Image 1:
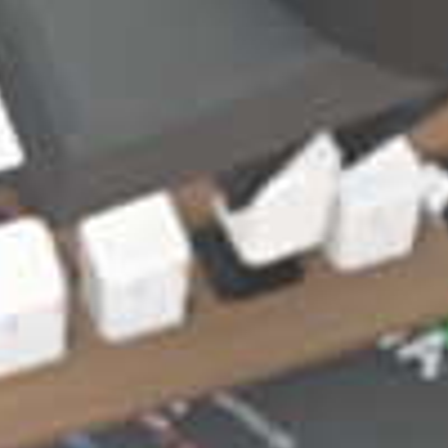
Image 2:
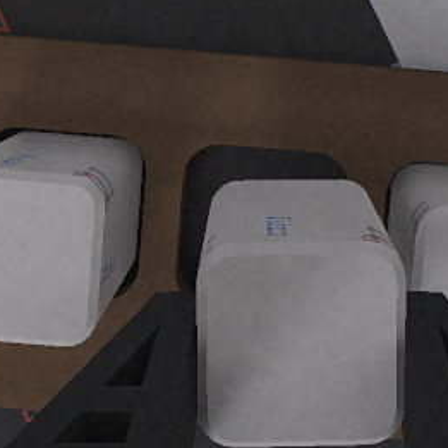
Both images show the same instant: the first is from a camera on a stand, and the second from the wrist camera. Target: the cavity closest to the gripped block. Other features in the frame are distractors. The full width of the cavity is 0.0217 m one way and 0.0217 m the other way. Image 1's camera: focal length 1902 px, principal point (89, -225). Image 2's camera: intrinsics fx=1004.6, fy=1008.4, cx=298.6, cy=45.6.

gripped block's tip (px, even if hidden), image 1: (267, 218)
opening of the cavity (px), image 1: (247, 252)
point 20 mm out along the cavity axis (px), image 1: (253, 200)
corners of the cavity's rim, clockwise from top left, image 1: (182, 224), (275, 197), (314, 280), (218, 309)
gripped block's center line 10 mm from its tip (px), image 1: (272, 191)
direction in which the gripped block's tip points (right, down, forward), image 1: [-0.04, 0.71, 0.70]
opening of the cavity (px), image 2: (262, 231)
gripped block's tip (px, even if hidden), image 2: (290, 257)
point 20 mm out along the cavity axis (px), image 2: (256, 273)
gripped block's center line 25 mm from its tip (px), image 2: (300, 332)
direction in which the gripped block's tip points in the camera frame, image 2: [-0.04, -0.07, 1.00]
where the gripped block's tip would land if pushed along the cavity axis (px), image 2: (291, 234)
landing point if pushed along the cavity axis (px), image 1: (264, 247)
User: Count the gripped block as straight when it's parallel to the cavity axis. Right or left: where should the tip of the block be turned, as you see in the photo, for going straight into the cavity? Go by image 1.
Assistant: right
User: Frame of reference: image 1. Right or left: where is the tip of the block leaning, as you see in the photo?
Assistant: left
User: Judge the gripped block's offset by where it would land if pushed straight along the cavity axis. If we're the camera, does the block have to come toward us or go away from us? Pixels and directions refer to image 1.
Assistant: toward us
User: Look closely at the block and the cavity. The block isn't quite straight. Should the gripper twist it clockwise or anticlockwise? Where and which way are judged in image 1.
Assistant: clockwise
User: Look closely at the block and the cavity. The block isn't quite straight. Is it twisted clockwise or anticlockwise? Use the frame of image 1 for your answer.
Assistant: anticlockwise
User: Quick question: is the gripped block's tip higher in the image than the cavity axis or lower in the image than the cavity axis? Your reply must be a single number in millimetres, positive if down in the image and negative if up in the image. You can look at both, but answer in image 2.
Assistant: +0.5
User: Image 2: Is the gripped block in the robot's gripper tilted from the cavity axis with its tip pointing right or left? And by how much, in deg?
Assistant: left, 2 degrees
